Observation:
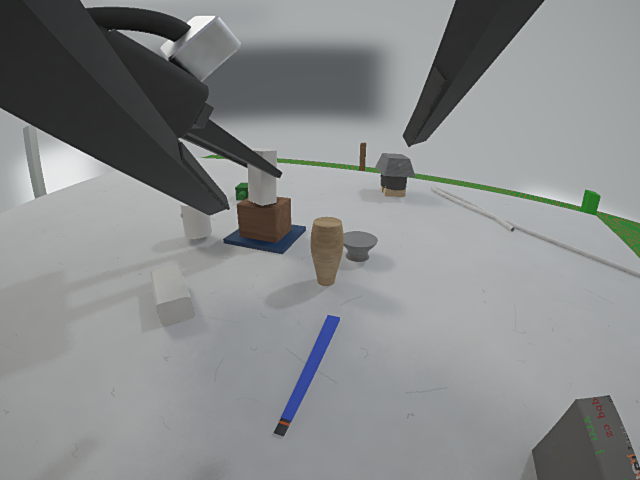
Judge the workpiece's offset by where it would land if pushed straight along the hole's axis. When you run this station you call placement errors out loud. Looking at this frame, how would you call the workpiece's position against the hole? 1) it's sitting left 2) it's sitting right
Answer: 1

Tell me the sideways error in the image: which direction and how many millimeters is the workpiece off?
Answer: Left, 1.3 mm

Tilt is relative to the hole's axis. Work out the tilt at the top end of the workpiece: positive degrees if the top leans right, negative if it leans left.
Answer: +2°

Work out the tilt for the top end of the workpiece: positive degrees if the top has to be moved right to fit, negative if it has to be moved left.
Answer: -2°

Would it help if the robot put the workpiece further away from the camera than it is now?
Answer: Yes

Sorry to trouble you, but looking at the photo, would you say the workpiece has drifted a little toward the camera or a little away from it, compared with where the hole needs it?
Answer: toward
